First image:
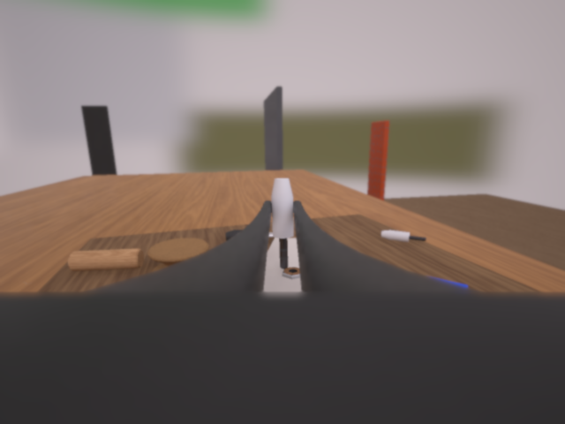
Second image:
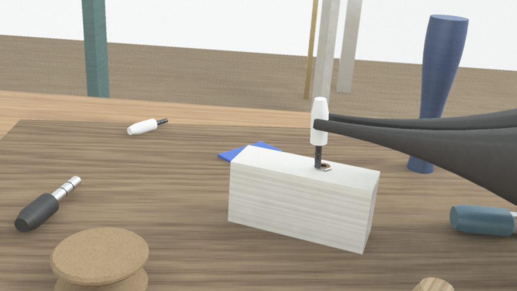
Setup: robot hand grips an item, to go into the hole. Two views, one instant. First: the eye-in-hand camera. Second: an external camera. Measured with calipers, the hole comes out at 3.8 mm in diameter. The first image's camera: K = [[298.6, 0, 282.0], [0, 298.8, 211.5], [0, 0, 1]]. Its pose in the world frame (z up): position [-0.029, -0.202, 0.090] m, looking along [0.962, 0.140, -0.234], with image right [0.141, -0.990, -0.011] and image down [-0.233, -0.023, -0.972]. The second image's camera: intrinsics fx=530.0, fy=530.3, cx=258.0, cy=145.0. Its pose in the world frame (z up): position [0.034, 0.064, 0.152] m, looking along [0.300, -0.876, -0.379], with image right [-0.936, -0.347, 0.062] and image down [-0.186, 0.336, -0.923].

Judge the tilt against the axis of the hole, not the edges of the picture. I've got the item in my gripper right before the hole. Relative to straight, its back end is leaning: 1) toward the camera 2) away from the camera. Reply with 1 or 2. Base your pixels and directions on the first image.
2
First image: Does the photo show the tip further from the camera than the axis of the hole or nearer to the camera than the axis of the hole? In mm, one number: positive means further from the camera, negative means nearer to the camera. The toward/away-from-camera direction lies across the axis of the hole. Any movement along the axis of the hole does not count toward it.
2.5
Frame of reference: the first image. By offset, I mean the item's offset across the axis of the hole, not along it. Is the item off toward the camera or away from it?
away
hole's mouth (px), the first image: (293, 270)
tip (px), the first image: (284, 267)
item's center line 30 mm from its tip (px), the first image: (282, 197)
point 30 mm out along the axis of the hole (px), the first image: (292, 199)
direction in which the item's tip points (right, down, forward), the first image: [0.03, 0.99, 0.17]
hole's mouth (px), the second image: (323, 165)
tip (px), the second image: (317, 167)
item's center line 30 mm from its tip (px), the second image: (319, 112)
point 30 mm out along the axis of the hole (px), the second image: (329, 111)
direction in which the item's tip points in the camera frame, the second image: [0.01, 0.92, 0.38]
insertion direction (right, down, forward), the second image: [-0.06, 0.92, 0.38]
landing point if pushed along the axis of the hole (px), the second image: (317, 167)
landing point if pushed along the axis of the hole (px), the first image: (284, 268)
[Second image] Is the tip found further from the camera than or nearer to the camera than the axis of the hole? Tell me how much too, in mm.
nearer, 3.5 mm
